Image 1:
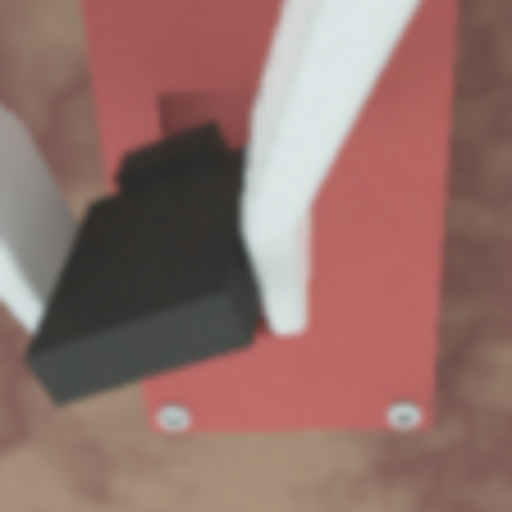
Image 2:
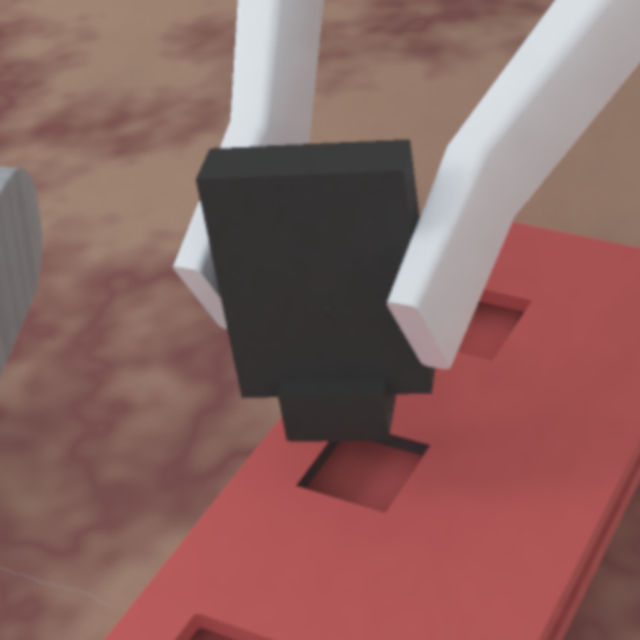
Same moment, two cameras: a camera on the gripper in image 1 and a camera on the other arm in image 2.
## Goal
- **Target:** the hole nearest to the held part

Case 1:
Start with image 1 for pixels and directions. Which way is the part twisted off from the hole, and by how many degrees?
Counterclockwise, 21°
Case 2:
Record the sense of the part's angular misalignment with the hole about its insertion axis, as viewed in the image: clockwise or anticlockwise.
anticlockwise
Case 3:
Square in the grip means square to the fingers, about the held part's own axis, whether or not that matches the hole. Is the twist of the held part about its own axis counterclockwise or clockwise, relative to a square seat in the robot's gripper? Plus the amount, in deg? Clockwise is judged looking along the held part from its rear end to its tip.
Counterclockwise, 18 degrees
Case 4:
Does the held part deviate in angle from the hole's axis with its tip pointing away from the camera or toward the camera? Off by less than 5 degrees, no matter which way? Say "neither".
neither
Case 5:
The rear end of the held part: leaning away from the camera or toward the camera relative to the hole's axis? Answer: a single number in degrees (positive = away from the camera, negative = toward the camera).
-1
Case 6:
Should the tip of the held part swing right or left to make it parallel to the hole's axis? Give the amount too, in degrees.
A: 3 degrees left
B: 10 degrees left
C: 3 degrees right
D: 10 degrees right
A
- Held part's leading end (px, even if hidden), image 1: (191, 173)
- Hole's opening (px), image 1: (210, 133)
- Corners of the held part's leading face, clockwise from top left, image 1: (128, 150), (215, 118), (254, 197), (170, 225)
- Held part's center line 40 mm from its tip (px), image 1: (140, 333)
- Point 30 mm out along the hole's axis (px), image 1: (187, 240)
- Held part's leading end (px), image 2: (345, 409)
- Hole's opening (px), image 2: (363, 465)
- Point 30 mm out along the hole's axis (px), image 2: (343, 314)
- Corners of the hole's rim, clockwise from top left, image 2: (343, 420), (431, 444), (385, 513), (295, 485)
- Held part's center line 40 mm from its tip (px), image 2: (307, 183)
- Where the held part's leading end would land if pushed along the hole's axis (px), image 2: (353, 464)
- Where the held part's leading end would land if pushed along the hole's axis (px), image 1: (200, 136)
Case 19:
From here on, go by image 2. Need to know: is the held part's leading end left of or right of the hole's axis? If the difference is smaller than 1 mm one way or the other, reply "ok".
Left
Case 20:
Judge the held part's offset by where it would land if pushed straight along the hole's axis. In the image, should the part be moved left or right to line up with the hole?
Right
